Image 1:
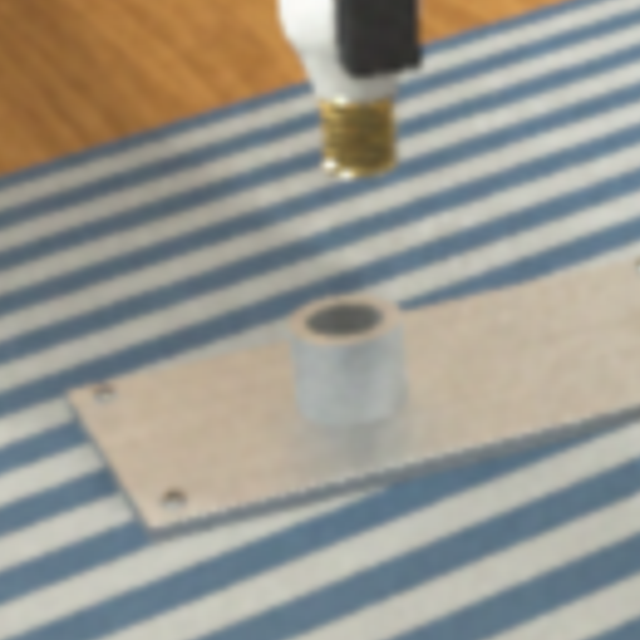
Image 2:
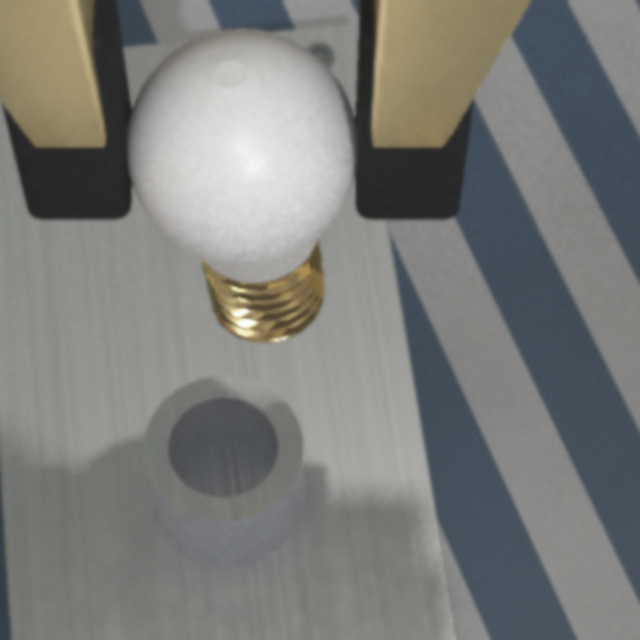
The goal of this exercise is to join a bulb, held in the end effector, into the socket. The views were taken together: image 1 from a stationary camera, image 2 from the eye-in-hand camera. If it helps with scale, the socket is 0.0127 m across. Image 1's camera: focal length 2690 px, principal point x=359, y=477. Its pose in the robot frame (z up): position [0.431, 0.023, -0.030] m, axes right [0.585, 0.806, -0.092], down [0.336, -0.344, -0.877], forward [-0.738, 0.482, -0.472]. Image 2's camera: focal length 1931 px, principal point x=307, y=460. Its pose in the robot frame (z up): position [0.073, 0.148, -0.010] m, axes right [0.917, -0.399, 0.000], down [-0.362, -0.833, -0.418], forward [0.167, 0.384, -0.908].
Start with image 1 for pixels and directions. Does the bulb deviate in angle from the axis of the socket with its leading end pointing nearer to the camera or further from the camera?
Nearer
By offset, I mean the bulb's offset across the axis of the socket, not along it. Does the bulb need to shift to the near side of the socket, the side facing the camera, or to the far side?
far
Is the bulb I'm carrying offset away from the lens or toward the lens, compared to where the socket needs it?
It's offset toward the lens.
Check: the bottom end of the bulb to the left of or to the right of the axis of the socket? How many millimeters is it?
Right, 5.0 mm
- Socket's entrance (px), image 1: x=344, y=319
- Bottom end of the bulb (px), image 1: x=361, y=167
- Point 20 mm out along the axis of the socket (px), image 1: x=332, y=204
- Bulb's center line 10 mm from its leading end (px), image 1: x=357, y=104
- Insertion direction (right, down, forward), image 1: [0.09, 0.88, 0.47]
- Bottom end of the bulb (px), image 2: x=268, y=296
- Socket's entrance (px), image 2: x=223, y=447
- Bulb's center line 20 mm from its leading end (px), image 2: x=248, y=182
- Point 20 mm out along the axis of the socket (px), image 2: x=215, y=366
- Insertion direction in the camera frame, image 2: [0.00, 0.42, 0.91]
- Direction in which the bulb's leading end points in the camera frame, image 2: [0.08, 0.46, 0.88]
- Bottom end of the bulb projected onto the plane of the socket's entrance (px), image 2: x=272, y=415
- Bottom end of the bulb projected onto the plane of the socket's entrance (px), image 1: x=377, y=329
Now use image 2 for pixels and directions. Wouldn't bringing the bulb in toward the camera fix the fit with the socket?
Yes
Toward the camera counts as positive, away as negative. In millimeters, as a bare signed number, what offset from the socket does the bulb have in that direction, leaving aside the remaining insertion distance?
-3.7
